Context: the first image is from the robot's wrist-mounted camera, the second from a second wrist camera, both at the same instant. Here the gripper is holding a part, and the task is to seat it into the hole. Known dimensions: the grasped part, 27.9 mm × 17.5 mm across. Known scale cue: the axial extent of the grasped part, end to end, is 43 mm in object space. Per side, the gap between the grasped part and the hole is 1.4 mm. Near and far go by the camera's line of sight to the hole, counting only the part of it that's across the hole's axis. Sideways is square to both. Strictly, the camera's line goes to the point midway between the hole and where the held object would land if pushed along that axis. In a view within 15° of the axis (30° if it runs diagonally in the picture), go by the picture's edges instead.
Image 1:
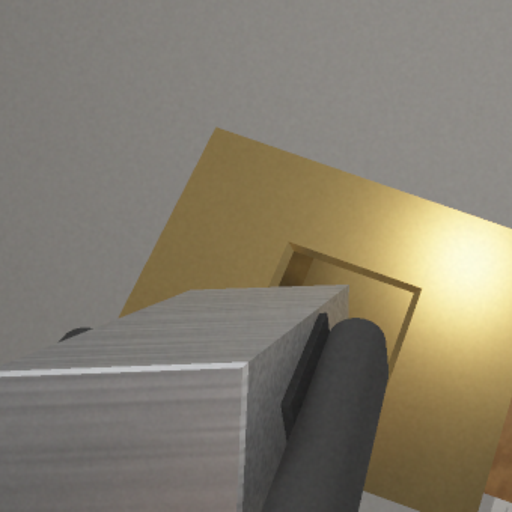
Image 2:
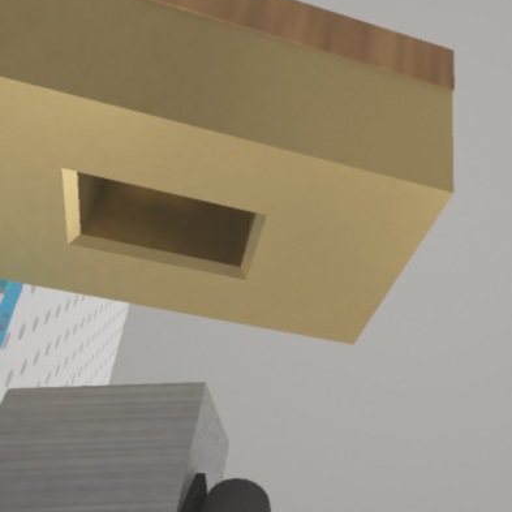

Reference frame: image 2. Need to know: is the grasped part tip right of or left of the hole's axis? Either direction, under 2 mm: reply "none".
right
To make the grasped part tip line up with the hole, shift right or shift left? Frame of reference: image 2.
left
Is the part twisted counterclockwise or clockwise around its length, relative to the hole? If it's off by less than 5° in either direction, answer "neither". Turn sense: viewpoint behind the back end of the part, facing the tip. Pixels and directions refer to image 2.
counterclockwise
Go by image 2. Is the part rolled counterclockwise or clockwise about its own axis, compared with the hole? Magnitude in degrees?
20° counterclockwise
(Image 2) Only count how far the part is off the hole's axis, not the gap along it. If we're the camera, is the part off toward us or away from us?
toward us
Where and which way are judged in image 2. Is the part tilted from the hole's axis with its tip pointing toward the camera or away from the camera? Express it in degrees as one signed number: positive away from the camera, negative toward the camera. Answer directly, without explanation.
9
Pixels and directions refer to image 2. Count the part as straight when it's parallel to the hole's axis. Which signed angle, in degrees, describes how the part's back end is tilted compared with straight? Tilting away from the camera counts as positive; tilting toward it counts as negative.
-9°
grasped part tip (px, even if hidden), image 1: [268, 338]
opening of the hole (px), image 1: [334, 316]
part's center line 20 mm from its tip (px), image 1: [213, 379]
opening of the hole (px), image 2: [163, 230]
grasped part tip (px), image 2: [126, 415]
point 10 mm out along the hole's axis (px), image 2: [148, 276]
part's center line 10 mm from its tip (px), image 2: [105, 480]
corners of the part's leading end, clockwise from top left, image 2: [12, 388], [204, 381], [226, 439], [56, 444]
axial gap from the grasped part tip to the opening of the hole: 35.1 mm
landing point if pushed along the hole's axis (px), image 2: [183, 228]
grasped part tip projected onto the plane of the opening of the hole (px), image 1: [317, 320]
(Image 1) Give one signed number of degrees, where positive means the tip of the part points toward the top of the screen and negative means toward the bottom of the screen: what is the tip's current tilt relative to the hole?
9
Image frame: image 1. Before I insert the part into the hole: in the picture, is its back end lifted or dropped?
Dropped
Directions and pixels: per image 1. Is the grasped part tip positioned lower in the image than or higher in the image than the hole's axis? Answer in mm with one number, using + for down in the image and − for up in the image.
0.9
